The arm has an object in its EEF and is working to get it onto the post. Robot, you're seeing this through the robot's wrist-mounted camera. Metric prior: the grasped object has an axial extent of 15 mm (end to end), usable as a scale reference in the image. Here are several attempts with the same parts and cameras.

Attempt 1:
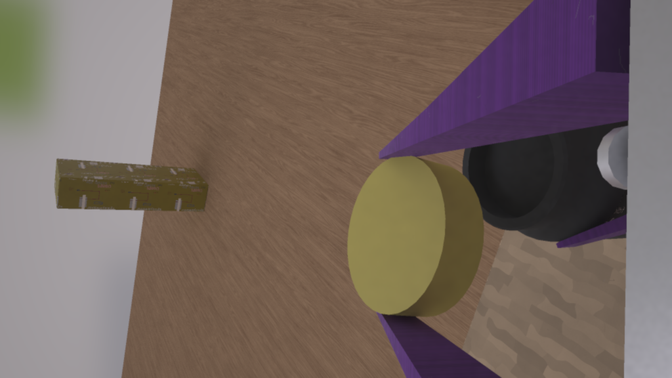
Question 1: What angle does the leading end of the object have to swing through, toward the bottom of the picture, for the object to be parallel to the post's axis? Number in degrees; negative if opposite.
-9

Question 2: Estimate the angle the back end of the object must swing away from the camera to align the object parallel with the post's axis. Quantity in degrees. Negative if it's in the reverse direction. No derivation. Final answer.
1

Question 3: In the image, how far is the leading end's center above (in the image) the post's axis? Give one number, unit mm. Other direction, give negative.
-25.4
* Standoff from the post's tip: 32.9 mm

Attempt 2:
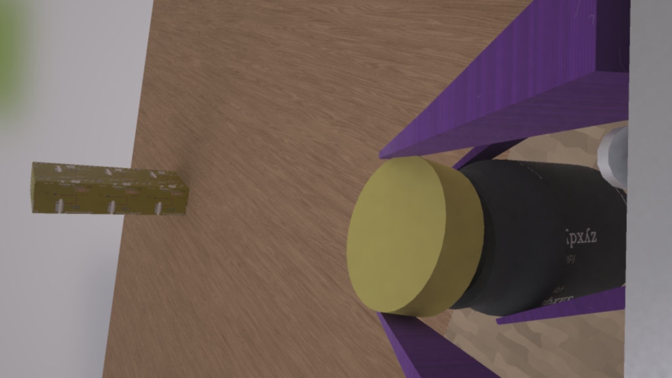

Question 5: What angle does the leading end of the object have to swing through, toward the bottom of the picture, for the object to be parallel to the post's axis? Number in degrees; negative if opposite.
-13

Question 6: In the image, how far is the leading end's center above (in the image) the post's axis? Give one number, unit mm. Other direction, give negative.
0.0
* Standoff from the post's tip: 7.4 mm

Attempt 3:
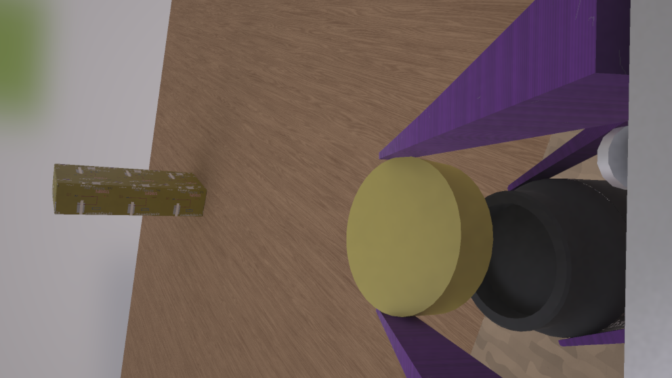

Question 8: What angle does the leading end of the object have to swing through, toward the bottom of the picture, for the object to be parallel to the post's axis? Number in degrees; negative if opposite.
-4

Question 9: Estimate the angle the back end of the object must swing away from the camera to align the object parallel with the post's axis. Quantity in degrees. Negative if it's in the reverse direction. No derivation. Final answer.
9

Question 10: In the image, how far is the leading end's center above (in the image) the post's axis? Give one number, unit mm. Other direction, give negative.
8.9
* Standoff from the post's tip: 23.6 mm

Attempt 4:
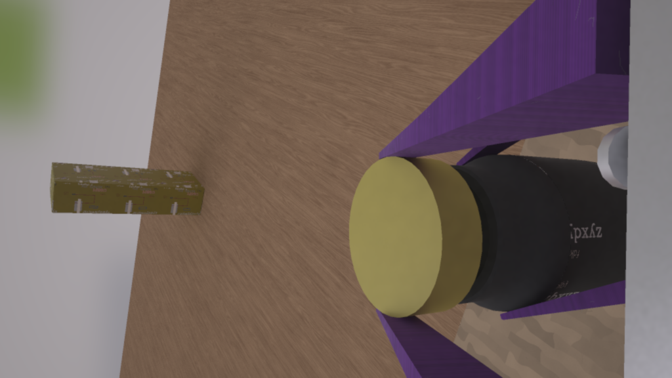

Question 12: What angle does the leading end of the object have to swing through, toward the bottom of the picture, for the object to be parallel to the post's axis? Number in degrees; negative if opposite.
0

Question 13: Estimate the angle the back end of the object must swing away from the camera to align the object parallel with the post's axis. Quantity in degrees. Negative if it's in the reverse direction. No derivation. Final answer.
0

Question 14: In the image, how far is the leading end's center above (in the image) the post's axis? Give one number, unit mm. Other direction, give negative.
0.0
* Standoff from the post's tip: 8.6 mm
